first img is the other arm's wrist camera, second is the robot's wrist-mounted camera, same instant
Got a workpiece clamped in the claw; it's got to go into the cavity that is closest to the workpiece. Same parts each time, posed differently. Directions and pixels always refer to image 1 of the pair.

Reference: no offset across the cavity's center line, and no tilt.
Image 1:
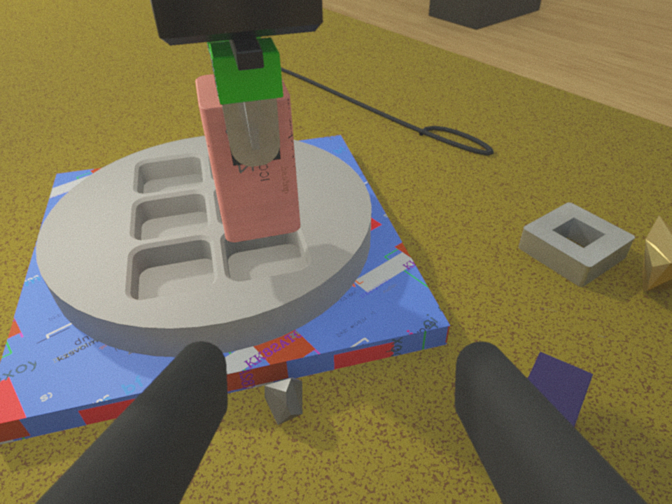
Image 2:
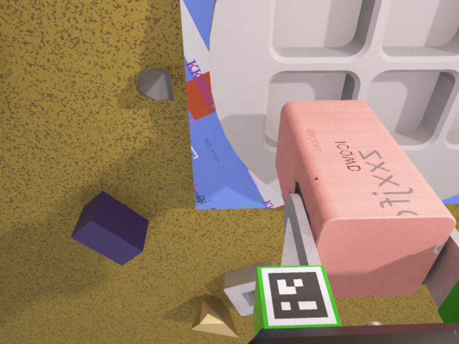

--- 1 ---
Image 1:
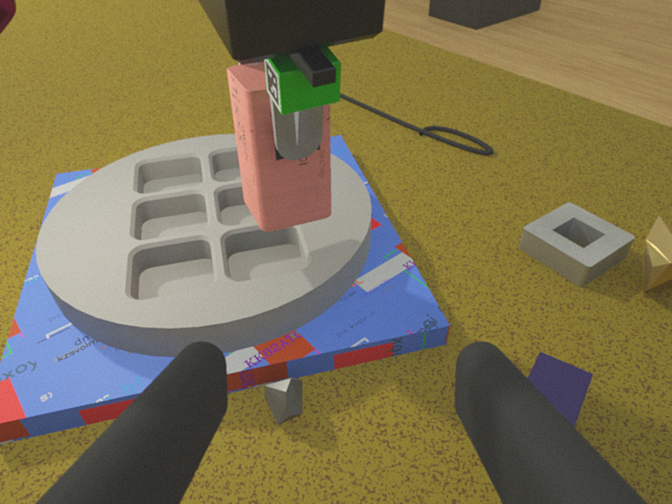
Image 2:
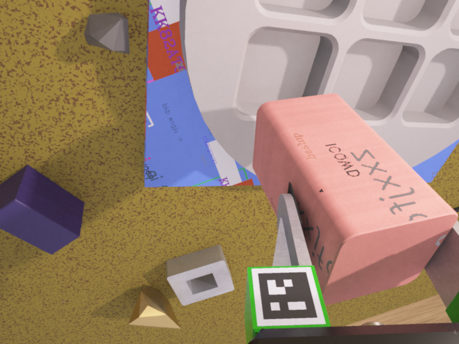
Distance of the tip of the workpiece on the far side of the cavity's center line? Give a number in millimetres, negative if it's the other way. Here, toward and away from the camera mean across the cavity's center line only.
1.2
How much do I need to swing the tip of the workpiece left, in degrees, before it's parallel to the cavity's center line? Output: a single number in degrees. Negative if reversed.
-1.3
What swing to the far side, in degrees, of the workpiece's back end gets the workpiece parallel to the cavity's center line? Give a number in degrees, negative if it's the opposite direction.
-3.2
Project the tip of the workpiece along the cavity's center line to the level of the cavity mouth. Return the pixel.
(290,244)
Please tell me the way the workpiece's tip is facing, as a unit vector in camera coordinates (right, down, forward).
[0.00, 0.80, 0.60]
